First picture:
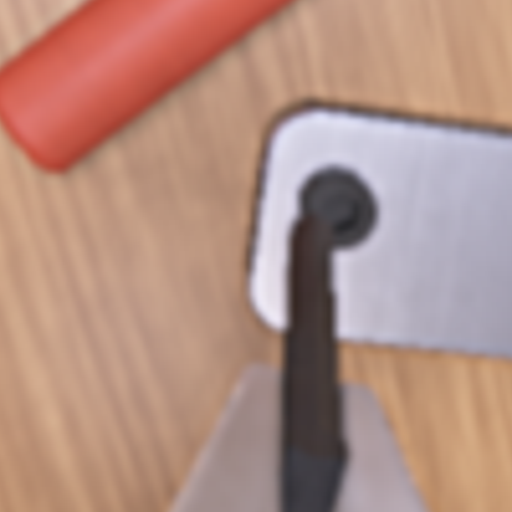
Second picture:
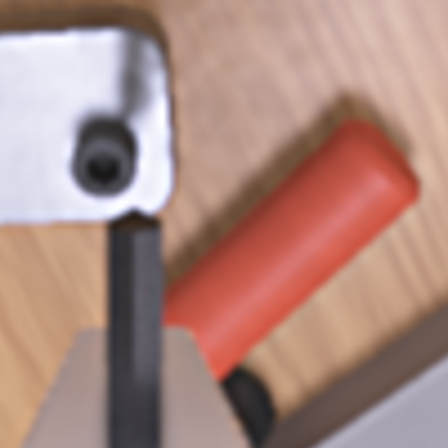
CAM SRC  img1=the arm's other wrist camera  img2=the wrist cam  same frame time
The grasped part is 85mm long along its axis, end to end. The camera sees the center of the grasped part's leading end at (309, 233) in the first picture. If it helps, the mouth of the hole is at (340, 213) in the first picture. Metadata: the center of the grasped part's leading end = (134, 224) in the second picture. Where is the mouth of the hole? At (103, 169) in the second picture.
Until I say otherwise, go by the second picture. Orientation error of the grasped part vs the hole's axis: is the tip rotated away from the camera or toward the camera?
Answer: Away
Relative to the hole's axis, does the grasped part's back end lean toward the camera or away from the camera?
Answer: Toward
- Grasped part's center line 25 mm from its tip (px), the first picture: (310, 290)
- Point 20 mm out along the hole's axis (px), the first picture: (354, 238)
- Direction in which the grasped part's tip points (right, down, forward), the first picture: [0.00, -0.39, 0.92]
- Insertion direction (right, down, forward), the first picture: [-0.09, -0.29, 0.95]
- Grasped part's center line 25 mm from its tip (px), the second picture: (134, 275)
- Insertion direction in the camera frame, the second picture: [0.06, -0.50, 0.86]
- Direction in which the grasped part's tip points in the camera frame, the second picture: [0.00, -0.39, 0.92]
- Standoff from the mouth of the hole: 23 mm
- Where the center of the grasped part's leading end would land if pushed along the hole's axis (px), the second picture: (141, 170)
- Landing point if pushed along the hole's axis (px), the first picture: (297, 204)
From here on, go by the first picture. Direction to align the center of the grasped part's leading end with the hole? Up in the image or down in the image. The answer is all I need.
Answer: Down
